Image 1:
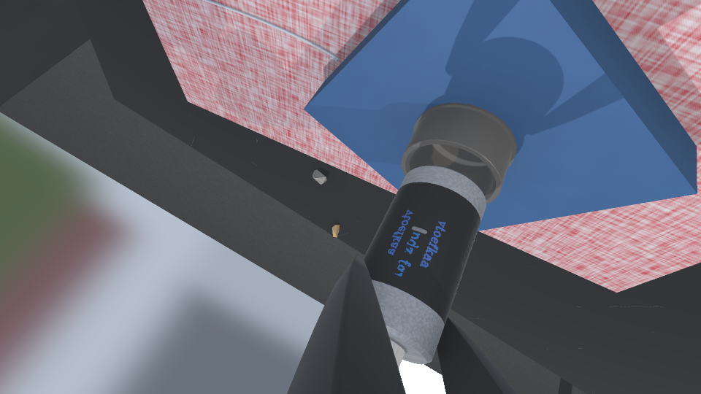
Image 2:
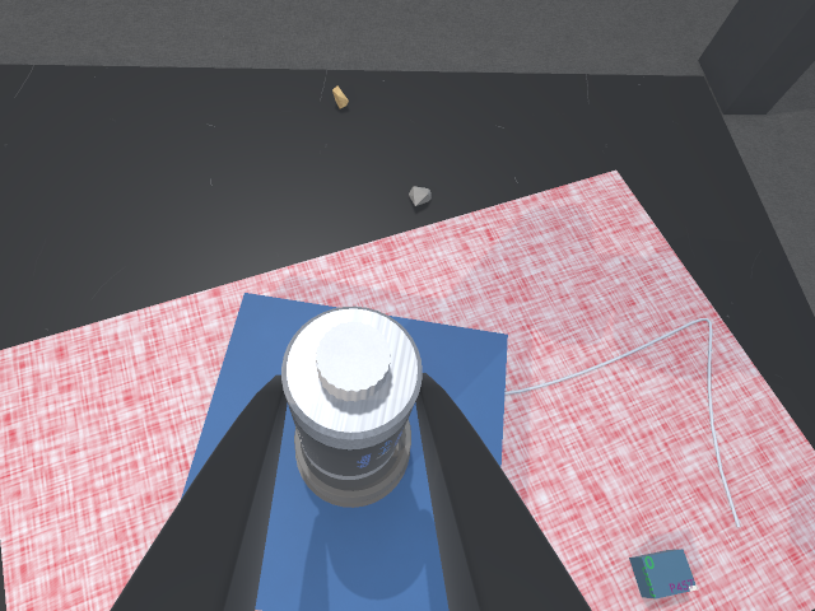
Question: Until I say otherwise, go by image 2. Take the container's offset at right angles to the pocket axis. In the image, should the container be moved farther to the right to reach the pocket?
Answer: Yes

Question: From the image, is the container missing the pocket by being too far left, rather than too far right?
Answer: Yes

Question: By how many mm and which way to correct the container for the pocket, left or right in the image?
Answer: 1.8 mm right
